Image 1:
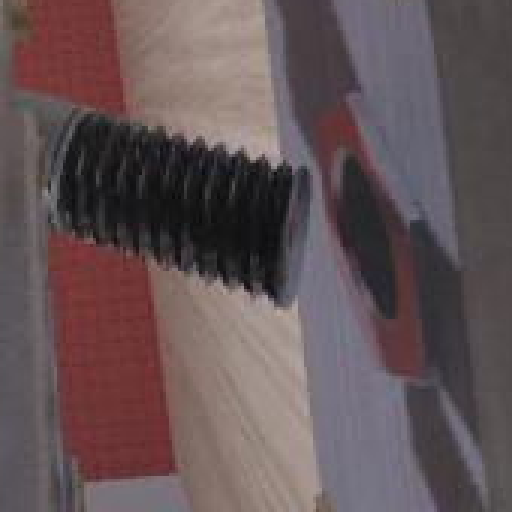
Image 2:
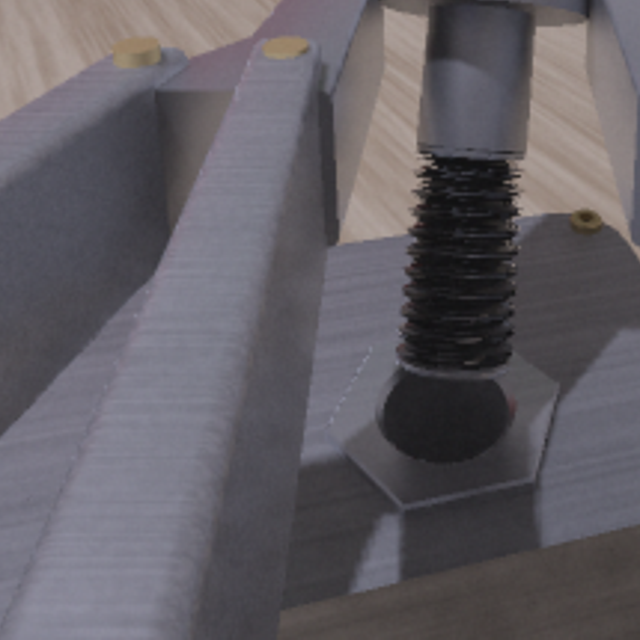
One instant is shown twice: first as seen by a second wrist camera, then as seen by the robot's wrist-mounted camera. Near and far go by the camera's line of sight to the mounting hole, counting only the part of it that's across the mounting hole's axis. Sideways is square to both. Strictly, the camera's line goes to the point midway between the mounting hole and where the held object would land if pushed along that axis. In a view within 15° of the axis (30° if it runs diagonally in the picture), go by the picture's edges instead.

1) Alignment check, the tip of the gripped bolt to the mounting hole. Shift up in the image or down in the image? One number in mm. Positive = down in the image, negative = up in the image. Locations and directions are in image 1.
0.3

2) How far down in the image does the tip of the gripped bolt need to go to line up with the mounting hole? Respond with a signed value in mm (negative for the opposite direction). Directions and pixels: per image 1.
0.3

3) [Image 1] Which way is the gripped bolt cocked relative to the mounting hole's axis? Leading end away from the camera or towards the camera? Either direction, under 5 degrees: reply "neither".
Towards

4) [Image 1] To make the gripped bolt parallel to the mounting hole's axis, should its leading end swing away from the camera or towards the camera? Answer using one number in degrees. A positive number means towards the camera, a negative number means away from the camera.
-19

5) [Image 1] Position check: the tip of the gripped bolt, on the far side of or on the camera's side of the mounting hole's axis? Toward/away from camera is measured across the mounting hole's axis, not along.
Camera's side

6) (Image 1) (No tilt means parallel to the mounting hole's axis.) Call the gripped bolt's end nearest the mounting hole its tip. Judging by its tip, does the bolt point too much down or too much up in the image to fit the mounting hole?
down

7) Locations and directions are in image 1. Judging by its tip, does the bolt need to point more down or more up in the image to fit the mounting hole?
up
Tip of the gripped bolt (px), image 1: (300, 237)
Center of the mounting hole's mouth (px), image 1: (361, 234)
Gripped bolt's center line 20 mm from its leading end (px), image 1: (133, 186)
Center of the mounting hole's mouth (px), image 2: (445, 404)
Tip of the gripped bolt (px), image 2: (453, 364)
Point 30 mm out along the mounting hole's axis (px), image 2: (443, 211)
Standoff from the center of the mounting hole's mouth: 7.2 mm
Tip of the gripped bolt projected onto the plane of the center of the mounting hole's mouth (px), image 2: (453, 408)
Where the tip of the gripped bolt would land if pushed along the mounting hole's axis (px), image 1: (363, 231)
